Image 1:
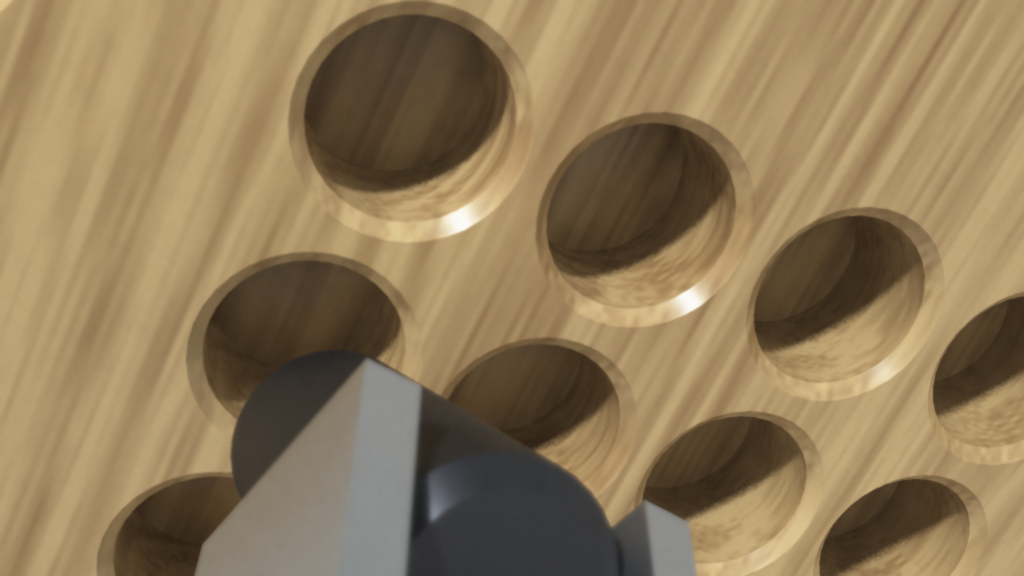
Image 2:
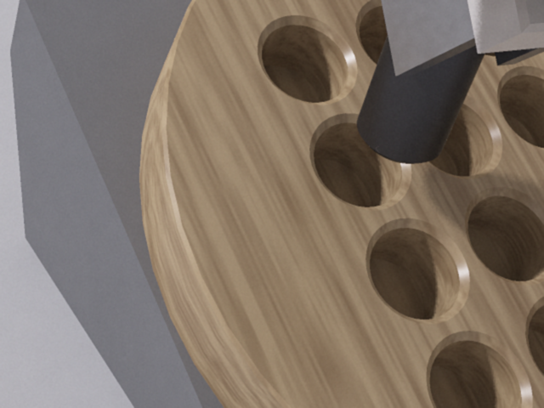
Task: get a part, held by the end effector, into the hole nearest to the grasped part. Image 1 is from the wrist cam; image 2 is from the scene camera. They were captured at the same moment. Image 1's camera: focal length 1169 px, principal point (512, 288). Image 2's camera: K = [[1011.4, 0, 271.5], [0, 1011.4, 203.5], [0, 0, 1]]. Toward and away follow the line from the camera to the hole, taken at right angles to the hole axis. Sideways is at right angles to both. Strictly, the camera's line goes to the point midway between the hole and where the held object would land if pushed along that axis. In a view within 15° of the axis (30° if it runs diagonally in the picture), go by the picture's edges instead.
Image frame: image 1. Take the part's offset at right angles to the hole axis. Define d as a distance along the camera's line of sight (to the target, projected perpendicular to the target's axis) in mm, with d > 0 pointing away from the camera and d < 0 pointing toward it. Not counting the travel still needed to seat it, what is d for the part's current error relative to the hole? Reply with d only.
3.2
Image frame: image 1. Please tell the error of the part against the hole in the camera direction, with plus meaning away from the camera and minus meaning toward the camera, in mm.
+3.2 mm
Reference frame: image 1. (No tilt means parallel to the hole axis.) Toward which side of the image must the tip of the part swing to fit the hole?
Right
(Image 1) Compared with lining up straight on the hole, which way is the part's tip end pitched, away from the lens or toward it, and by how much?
Away from the lens, 15.4°
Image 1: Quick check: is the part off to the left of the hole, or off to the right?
It's off to the right.
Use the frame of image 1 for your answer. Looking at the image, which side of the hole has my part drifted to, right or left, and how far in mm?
Right, 1.0 mm
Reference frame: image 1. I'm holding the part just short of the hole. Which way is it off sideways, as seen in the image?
Right.
